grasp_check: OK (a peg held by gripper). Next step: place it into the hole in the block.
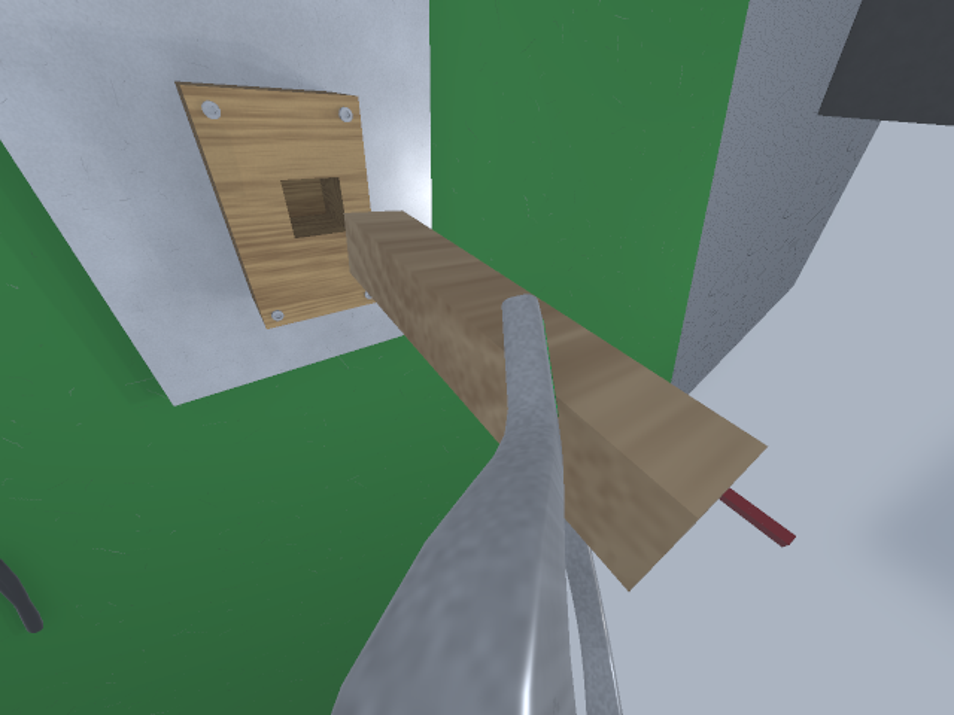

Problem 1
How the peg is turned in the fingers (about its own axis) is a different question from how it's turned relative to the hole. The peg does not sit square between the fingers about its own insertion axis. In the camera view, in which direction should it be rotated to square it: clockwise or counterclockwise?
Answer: Counterclockwise

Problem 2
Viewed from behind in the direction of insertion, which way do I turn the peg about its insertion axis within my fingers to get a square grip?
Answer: Anticlockwise

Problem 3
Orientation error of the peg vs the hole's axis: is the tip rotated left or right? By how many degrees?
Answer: 1° right

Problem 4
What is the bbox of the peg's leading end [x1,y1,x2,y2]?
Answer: [343, 210, 402, 272]

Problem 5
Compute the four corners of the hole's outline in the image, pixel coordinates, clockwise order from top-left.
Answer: [280, 180], [338, 177], [347, 231], [294, 238]

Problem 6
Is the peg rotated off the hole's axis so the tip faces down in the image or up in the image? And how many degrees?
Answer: 1° up

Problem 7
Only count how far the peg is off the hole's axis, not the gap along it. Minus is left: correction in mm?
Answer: -5.1 mm

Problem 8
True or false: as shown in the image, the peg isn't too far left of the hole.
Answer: True

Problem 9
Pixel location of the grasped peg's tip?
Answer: [375, 241]

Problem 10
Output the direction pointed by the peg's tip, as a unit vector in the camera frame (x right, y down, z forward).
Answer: [-0.57, -0.54, 0.62]

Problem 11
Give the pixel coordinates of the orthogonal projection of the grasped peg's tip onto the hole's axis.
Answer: [360, 245]

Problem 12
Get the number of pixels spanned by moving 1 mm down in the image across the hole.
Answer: 2.8

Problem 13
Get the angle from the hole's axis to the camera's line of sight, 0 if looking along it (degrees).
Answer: 20

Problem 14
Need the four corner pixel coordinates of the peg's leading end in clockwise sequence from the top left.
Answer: [343, 212], [402, 210], [402, 265], [349, 272]

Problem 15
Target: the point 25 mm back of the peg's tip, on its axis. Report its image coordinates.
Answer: [412, 273]

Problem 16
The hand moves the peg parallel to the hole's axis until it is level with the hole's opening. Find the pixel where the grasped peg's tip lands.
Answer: [330, 205]

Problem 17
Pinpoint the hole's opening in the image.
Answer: [316, 208]

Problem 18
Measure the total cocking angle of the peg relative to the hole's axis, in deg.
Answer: 2
